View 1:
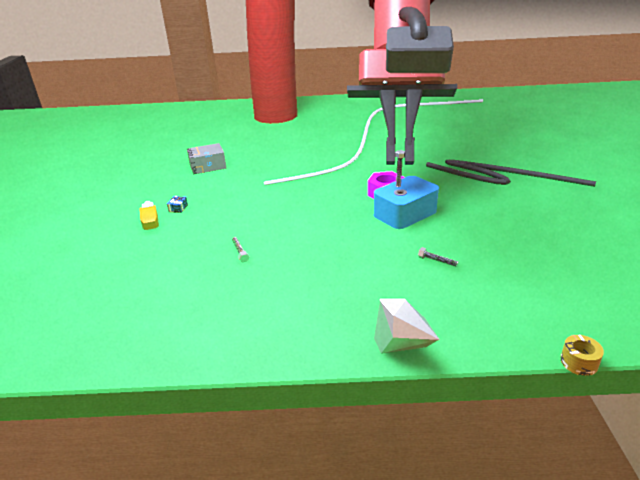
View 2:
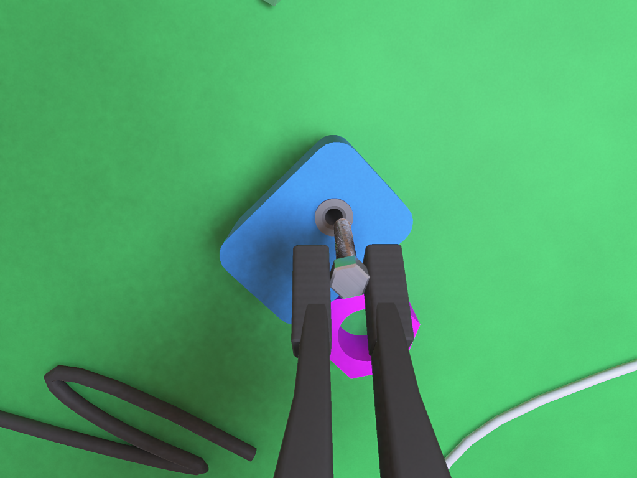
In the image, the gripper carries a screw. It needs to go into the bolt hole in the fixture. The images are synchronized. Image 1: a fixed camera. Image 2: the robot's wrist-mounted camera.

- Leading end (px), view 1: (398,186)
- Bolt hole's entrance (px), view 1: (400,192)
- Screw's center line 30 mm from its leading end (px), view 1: (399,159)
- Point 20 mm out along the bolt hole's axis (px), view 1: (401,175)
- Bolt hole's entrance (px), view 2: (334,217)
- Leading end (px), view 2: (342,226)
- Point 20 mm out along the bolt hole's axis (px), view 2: (337,235)
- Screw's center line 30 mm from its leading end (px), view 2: (347,267)
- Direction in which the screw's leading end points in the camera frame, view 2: [0.01, -0.40, 0.92]
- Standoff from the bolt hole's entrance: 6.2 mm
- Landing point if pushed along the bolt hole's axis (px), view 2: (341,221)
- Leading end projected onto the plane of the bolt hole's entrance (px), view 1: (398,191)

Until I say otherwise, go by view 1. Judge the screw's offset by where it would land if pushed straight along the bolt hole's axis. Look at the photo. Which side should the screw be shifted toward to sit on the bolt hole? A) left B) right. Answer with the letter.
B

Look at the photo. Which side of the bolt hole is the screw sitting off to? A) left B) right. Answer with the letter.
A

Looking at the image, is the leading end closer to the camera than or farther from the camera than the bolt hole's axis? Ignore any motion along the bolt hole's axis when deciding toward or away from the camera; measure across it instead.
Farther

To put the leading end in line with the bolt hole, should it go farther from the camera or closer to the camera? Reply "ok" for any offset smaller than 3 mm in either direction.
ok

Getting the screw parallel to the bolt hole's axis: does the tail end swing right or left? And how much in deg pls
Left, 0.6°

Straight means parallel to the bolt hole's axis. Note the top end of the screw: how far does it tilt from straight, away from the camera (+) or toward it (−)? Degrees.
5.1°

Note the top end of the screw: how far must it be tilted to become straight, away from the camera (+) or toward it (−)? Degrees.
-5.1°
